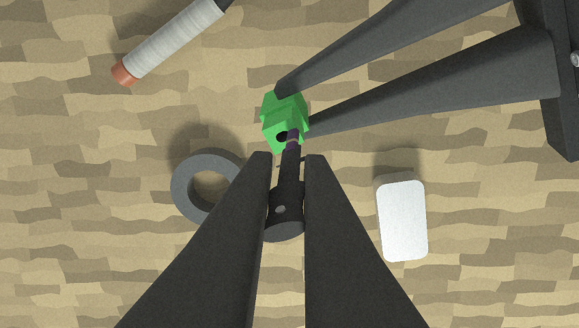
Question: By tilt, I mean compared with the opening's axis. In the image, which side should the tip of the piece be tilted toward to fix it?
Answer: Left
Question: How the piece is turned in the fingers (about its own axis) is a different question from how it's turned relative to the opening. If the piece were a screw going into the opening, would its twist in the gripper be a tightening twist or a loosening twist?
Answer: It would be a loosening twist of 26.3 degrees.
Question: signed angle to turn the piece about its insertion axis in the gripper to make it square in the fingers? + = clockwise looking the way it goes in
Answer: +26.3°
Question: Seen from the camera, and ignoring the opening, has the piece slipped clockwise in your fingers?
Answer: No
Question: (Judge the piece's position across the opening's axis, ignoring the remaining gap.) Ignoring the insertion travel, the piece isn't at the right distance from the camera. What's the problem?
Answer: It's too close to the camera.
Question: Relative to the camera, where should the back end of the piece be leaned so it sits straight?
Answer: Toward the camera
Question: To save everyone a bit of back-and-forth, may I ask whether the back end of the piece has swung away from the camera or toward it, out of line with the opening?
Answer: Away
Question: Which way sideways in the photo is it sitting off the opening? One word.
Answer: right
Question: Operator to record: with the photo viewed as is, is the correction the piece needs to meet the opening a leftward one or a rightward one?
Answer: Leftward
